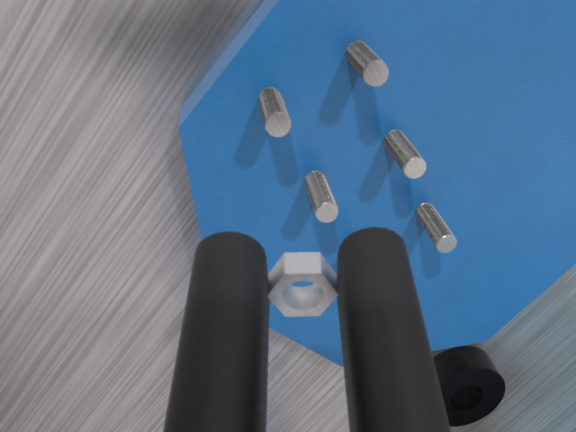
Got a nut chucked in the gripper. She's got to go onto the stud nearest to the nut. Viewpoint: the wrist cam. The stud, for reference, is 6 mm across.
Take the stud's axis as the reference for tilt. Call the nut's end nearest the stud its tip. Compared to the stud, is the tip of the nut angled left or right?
Right.

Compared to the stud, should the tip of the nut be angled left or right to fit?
Left.

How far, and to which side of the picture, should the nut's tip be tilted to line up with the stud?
8° to the left

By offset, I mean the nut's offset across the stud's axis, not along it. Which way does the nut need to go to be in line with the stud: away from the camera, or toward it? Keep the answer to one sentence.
It needs to go toward the camera.

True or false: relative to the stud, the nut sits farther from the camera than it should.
True

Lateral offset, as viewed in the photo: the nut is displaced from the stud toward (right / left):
Left

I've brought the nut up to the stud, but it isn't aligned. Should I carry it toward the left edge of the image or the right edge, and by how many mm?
The right edge, 3 mm

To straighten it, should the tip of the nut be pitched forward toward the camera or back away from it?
The tip should be pitched back away from the camera.

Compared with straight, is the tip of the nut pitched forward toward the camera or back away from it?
The tip is pitched forward toward the camera.

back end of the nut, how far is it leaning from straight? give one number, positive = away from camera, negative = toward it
+7°
